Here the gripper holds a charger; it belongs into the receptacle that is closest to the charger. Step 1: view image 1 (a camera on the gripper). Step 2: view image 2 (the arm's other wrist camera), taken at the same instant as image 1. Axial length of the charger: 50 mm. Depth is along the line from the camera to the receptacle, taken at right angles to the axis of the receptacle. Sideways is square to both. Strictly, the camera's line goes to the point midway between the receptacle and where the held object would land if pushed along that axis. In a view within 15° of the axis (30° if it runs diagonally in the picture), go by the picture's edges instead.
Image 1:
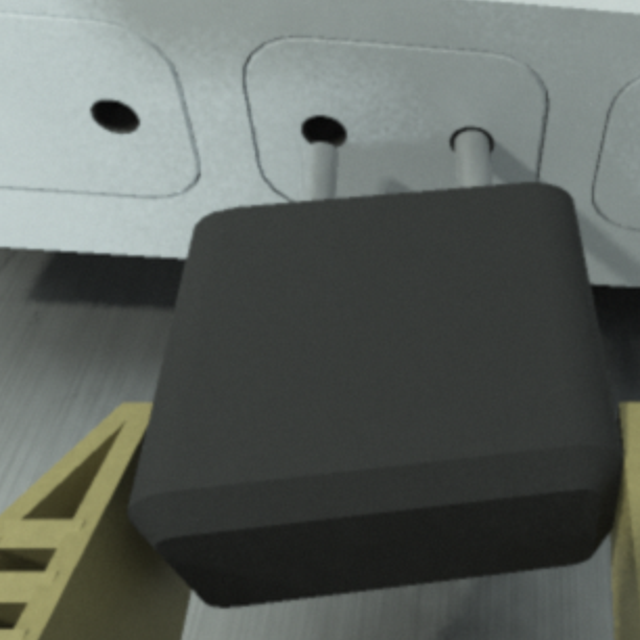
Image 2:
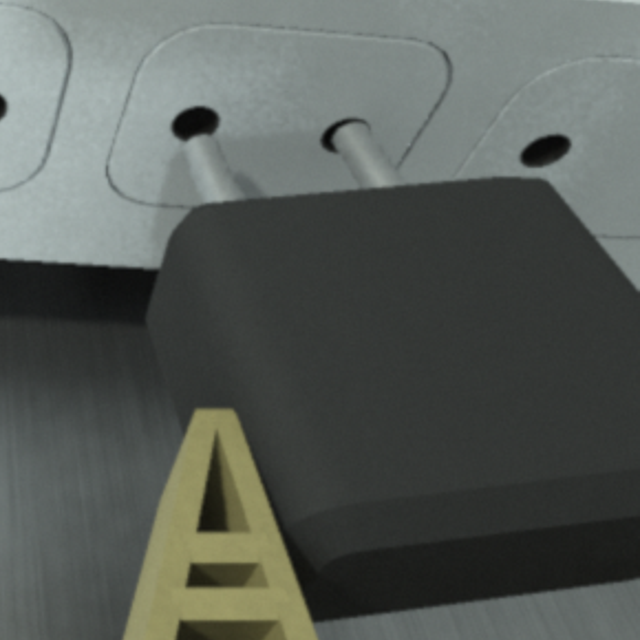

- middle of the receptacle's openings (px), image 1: (398, 138)
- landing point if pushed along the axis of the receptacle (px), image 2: (270, 130)
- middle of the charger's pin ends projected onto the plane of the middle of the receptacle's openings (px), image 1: (398, 138)

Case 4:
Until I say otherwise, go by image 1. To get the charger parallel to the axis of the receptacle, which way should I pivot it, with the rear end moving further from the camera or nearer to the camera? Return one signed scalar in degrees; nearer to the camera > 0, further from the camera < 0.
0

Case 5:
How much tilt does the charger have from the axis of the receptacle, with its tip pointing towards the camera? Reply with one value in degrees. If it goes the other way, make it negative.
0
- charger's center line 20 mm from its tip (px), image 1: (396, 272)
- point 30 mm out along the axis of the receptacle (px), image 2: (355, 338)
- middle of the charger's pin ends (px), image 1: (397, 145)
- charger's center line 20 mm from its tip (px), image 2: (346, 271)
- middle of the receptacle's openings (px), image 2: (270, 130)
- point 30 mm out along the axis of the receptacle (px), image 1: (362, 335)

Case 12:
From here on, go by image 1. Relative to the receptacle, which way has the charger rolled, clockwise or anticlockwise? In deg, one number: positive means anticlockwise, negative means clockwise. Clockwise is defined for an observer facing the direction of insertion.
+6

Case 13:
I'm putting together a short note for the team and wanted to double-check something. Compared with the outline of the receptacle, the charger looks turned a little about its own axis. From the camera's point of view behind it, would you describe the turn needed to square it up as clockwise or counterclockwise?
Clockwise
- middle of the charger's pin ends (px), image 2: (273, 138)
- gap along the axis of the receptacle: 1.4 mm
